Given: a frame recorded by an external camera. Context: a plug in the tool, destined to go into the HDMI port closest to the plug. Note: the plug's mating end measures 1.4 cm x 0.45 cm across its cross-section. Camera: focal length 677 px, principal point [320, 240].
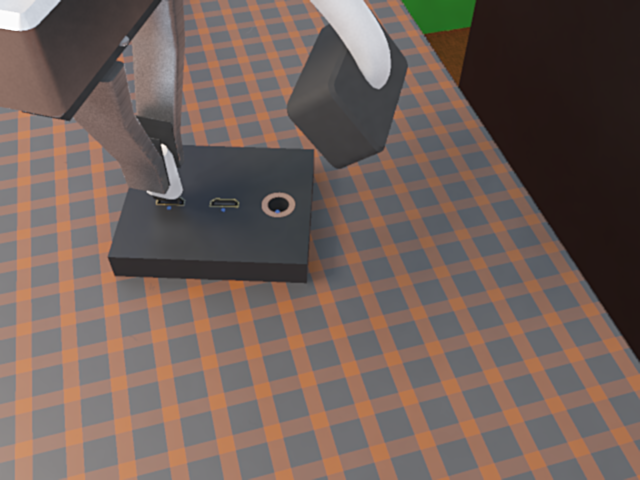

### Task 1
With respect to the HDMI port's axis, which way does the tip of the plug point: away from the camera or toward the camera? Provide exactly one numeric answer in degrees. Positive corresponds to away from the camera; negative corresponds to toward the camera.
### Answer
+10.3
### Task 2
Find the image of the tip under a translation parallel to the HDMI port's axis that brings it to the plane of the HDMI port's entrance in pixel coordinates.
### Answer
[168, 201]
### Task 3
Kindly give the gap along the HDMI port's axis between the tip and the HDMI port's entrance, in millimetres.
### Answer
1.9 mm
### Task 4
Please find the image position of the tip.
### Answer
[167, 198]
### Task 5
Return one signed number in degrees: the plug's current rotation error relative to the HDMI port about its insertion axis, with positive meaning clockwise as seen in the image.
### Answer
12.4
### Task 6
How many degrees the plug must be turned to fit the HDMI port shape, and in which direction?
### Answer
12.4° counterclockwise
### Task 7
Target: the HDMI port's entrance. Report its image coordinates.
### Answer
[170, 201]
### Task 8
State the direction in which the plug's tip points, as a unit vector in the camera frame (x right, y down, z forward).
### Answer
[-0.01, 0.49, 0.87]
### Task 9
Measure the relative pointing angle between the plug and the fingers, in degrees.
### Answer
10.8 deg
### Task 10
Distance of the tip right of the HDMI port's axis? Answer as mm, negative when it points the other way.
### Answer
-1.4
